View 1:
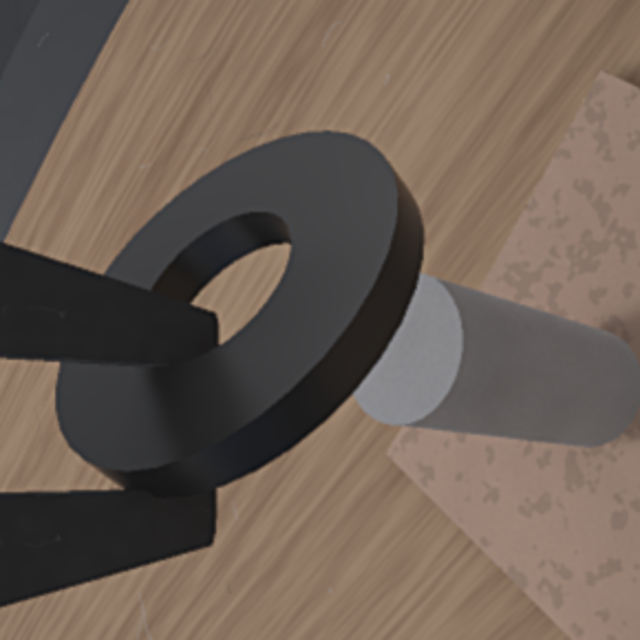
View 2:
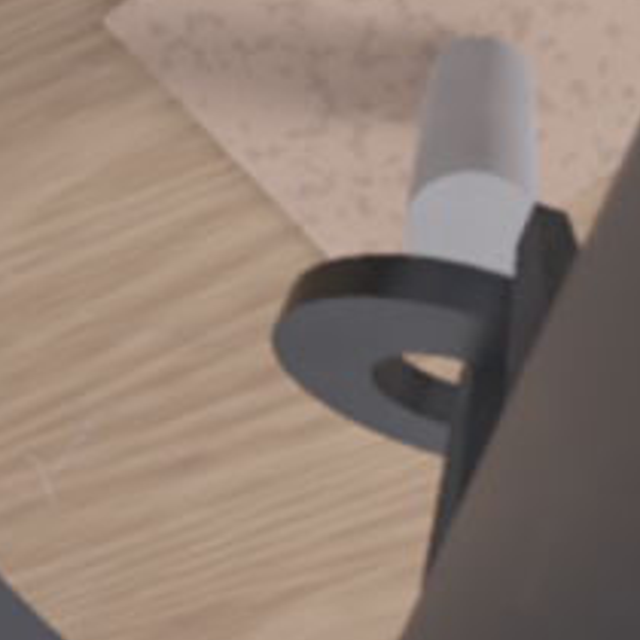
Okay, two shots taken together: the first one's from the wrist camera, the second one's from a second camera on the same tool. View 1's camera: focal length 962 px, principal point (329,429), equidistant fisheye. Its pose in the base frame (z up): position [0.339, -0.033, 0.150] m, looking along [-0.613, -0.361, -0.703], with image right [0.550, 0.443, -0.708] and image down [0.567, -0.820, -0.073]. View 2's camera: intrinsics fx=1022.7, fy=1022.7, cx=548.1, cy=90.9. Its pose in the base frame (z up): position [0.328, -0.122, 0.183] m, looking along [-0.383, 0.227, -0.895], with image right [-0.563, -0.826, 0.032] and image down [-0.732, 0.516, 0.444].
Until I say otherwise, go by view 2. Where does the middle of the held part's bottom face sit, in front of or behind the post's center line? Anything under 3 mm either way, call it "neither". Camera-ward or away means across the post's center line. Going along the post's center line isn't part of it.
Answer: neither
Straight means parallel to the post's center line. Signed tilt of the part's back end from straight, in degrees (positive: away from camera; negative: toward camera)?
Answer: +25.6°
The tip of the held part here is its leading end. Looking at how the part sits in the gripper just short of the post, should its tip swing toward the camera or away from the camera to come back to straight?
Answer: Its tip should swing 25.6° away from the camera.
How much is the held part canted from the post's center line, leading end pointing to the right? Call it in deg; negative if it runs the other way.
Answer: 12.4
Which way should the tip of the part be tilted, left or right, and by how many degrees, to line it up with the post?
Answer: Left, 12.4 degrees
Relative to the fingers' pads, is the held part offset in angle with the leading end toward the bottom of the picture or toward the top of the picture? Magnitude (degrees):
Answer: 31.2° up
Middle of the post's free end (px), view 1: (400,347)
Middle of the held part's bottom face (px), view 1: (242,316)
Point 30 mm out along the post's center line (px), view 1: (224,312)
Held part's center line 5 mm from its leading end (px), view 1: (215,289)
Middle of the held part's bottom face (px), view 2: (466,352)
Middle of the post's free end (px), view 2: (472,231)
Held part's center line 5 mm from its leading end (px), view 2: (455,389)
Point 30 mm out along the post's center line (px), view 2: (463,366)
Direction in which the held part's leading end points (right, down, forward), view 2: [0.22, -0.76, 0.62]
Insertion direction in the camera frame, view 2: [-0.03, -0.44, 0.90]
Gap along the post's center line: 27 mm
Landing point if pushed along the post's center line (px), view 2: (473,231)
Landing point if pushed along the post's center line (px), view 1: (398,348)
